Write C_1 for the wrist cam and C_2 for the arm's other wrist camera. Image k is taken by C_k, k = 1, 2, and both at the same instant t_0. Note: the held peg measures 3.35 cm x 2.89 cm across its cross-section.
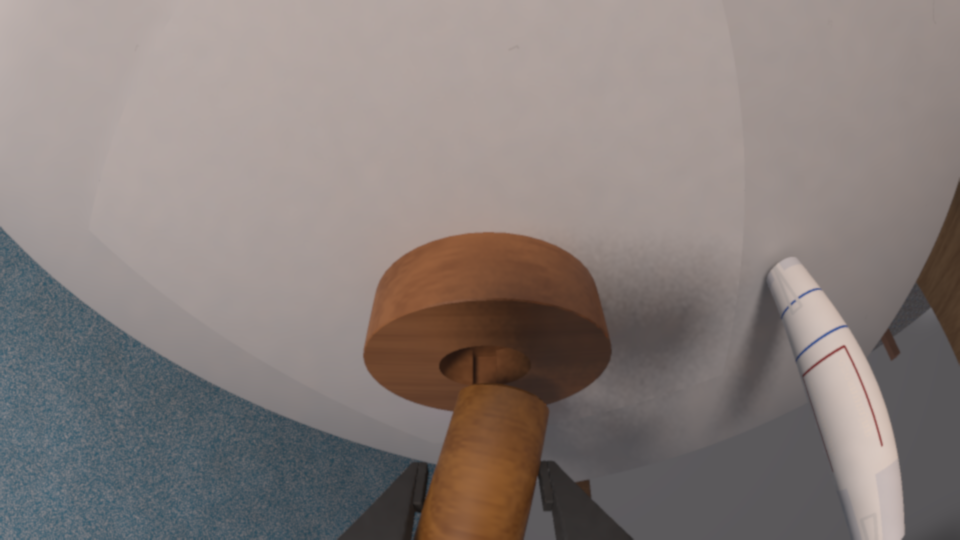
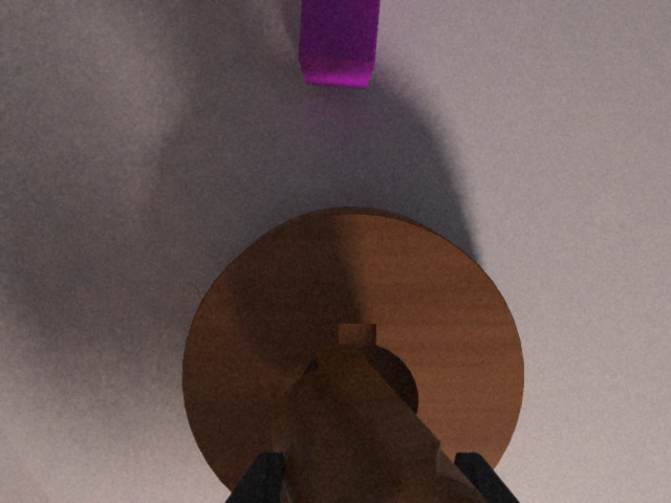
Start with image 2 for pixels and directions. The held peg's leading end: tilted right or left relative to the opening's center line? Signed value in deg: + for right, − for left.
-14
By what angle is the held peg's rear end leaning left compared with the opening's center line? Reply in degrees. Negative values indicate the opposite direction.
-14
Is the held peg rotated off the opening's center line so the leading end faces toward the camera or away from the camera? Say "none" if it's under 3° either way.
none
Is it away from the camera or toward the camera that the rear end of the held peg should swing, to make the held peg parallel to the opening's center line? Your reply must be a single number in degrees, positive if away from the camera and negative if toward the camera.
-2
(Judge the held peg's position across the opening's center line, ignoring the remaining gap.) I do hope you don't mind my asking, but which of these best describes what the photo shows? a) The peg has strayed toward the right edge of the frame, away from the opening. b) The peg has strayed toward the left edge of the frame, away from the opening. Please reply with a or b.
b
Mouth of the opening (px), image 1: x=485, y=368
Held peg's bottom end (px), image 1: x=504, y=402
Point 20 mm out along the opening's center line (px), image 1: x=485, y=425
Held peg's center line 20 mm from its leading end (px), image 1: x=489, y=462
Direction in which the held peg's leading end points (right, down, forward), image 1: [0.24, -0.71, 0.66]
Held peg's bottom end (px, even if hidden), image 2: x=333, y=423
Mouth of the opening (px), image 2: x=357, y=401
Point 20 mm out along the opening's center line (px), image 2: x=360, y=439
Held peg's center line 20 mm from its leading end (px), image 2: x=358, y=468
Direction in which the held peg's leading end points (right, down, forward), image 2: [-0.25, -0.15, 0.96]
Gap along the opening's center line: 12.3 mm
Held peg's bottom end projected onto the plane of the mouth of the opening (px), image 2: x=333, y=402
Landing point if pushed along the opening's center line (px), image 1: x=502, y=367
